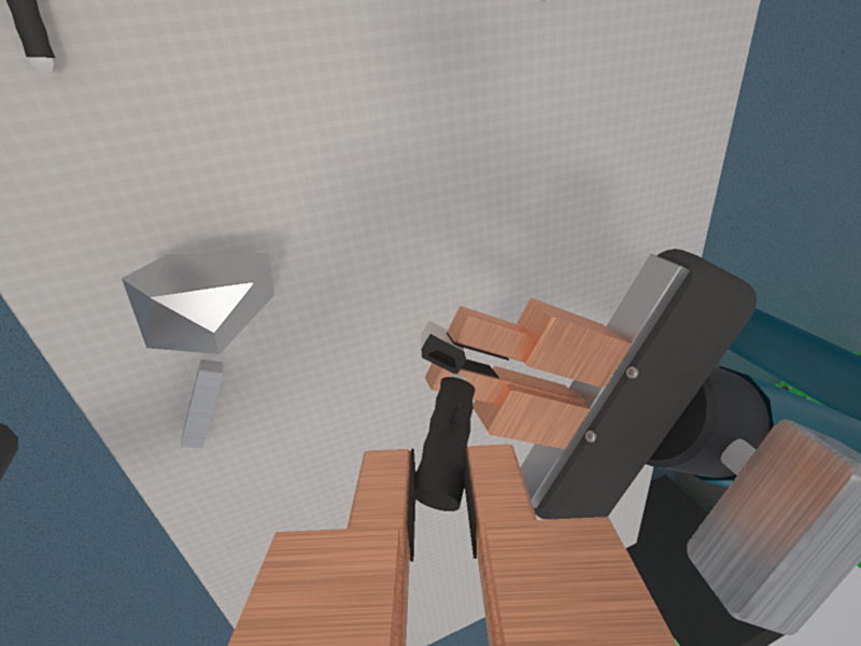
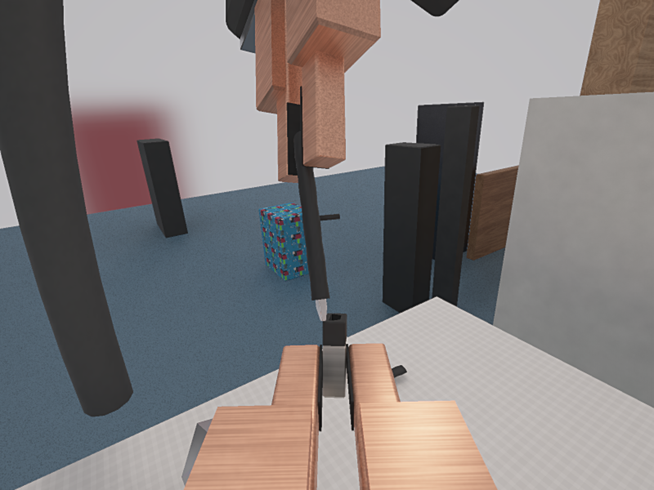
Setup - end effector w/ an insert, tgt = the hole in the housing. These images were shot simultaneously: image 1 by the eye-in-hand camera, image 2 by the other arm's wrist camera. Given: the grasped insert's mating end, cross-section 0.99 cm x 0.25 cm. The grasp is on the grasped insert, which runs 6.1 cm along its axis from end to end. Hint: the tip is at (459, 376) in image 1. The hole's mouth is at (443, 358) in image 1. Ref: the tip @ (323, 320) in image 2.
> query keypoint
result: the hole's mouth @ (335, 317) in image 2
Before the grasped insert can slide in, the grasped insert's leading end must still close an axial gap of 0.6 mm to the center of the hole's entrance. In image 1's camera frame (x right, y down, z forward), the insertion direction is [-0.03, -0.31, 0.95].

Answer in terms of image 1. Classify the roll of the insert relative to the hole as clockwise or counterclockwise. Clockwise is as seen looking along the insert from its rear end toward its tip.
counterclockwise
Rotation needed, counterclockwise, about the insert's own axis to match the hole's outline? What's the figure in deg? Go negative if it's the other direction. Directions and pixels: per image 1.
-14
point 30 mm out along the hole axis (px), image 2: (335, 227)
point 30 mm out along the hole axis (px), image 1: (449, 398)
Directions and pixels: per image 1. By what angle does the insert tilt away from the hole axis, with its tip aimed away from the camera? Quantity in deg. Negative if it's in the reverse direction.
-1
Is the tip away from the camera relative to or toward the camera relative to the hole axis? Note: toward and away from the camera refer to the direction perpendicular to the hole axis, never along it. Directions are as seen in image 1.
away
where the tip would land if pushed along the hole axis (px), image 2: (323, 322)
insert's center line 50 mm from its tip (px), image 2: (304, 168)
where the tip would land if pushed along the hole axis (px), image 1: (459, 375)
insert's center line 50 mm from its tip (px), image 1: (441, 469)
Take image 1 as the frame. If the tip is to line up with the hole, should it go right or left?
left
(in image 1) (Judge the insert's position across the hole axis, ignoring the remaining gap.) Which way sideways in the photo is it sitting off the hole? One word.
right
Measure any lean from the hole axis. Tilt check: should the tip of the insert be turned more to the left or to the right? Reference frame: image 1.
left
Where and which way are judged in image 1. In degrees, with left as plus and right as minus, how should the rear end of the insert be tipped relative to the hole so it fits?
-10°
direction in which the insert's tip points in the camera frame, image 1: [0.15, -0.36, 0.92]
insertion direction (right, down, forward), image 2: [0.00, 1.00, -0.01]
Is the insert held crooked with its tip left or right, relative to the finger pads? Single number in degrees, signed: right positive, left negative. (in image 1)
9
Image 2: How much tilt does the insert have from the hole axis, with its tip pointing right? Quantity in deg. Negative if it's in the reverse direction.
7
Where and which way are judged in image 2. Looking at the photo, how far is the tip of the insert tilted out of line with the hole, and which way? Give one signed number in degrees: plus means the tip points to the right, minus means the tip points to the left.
7°
